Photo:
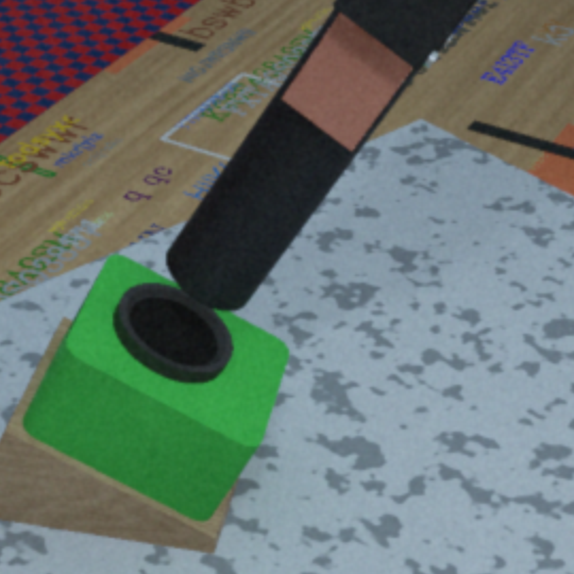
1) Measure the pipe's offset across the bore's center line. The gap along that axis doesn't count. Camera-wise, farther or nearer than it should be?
Farther
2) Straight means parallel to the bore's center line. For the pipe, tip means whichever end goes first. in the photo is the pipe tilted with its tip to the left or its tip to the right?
left
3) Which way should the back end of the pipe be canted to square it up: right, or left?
It should be canted left.
